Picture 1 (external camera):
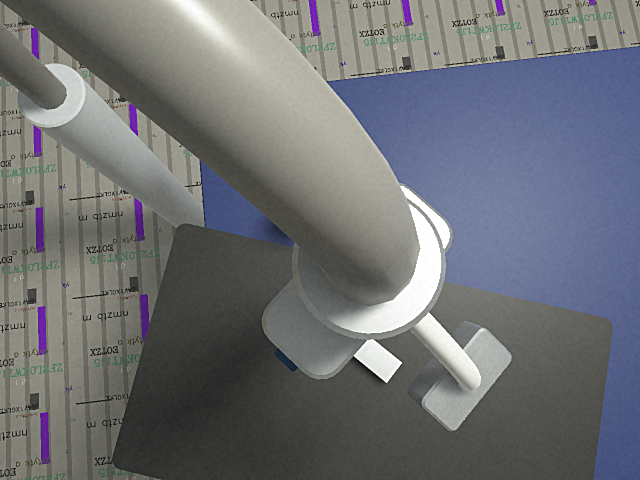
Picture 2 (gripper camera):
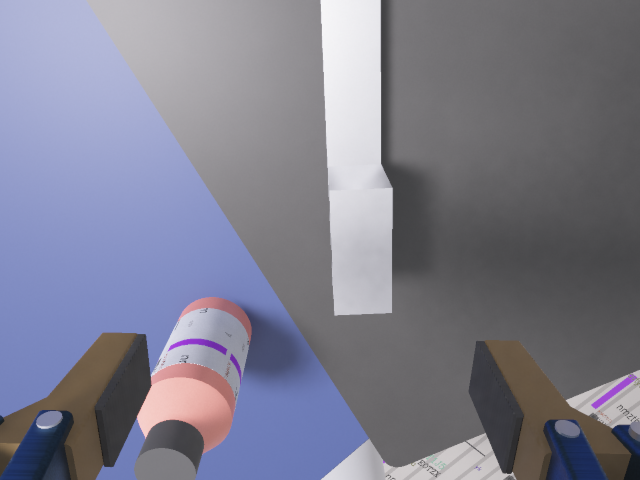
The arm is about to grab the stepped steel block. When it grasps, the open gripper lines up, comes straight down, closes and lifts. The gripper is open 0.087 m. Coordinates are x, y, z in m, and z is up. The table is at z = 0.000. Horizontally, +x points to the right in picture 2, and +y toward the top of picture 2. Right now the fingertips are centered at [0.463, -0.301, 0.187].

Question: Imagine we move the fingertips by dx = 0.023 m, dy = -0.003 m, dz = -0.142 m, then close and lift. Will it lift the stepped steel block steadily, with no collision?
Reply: Yes

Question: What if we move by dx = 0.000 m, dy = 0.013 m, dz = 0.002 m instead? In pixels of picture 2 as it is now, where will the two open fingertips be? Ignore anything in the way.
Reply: [140, 321] and [479, 328]

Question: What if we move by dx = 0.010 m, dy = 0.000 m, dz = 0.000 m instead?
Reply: [185, 359] and [507, 366]
